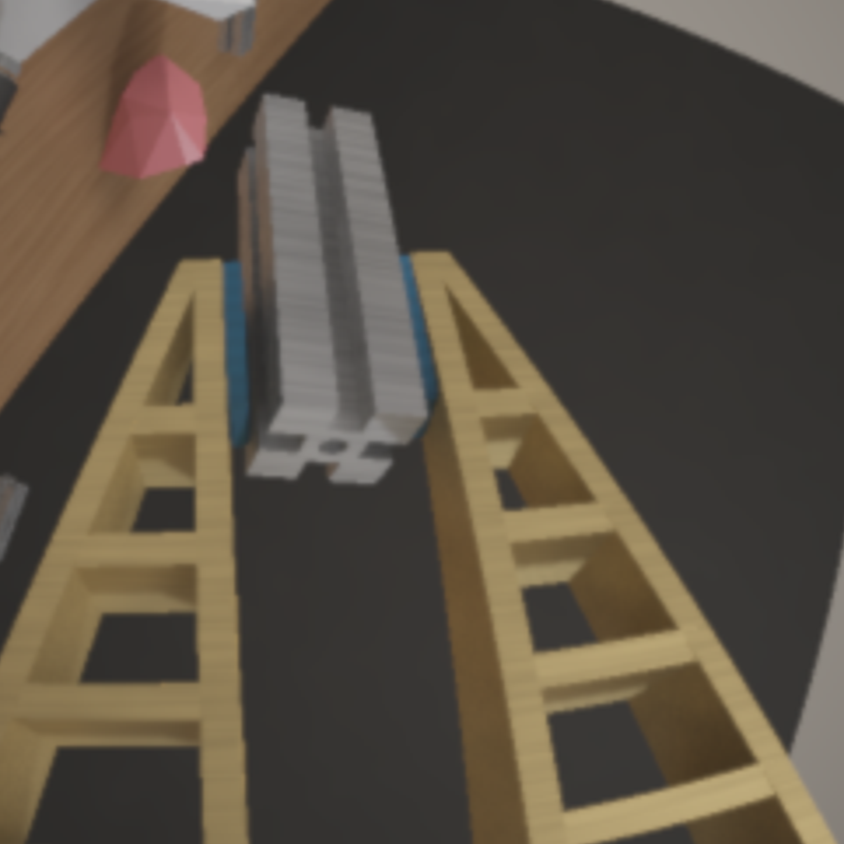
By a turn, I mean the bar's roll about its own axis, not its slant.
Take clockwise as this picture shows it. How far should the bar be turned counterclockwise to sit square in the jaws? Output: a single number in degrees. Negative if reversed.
14.0

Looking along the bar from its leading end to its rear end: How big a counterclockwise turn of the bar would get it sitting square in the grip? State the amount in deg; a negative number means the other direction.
-14.0
